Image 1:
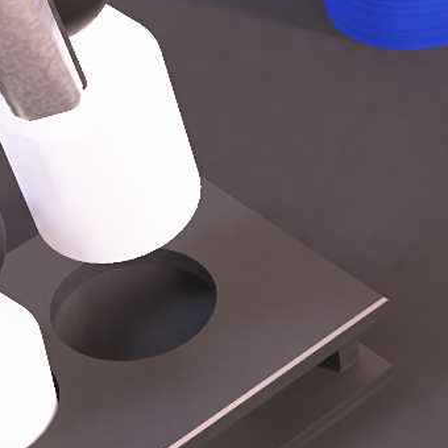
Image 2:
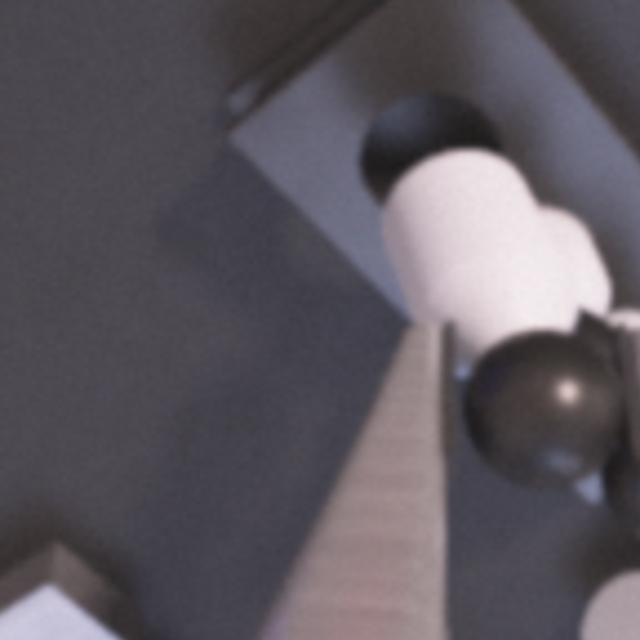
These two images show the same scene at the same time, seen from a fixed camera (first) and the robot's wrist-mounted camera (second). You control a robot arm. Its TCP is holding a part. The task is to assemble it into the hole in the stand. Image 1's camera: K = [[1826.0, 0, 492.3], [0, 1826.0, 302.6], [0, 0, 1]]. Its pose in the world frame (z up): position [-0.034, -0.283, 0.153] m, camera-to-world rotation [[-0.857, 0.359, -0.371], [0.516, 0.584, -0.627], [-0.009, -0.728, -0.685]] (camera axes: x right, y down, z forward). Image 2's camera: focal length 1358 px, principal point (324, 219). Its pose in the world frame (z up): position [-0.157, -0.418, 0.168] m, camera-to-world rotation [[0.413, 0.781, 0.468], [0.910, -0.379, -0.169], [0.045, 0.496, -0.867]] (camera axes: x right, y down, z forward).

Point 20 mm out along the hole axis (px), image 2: (450, 238)
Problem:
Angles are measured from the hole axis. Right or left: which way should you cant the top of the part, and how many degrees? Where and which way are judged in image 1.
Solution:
Right, 6.2 degrees
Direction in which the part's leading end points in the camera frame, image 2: [-0.18, -0.56, 0.81]
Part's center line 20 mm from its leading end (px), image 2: (502, 319)
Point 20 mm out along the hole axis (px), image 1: (106, 163)
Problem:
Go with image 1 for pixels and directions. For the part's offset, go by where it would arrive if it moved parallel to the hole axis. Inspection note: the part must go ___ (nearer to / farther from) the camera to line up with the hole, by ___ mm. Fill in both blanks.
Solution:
Farther from, 1.0 mm
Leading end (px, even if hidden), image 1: (118, 201)
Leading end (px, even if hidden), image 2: (453, 214)
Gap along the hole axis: 15.4 mm
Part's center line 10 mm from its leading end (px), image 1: (95, 136)
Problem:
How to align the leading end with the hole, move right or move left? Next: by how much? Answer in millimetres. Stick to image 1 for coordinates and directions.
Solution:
Left, 0.5 mm
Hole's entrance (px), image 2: (430, 159)
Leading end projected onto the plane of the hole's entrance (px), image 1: (139, 307)
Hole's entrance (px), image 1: (133, 302)
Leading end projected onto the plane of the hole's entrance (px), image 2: (438, 154)
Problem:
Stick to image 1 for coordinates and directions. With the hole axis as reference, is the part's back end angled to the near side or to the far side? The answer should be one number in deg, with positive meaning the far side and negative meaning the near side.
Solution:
-7.2
